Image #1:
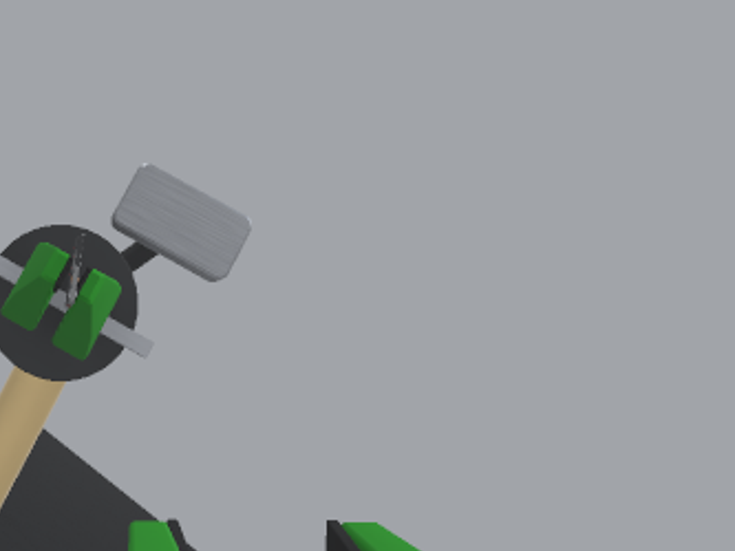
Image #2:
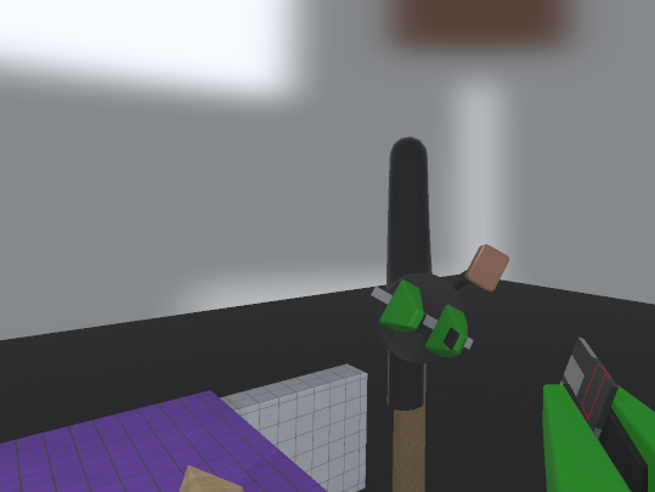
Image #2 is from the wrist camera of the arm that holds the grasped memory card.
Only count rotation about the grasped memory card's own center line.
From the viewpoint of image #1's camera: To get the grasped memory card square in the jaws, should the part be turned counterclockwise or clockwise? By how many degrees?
Clockwise, 20.2 degrees
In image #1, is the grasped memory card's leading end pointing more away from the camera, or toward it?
Toward
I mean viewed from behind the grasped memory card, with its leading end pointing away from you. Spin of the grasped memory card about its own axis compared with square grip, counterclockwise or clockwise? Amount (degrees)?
Clockwise, 20.2 degrees
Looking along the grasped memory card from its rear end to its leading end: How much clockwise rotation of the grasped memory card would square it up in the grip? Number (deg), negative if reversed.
-20.2
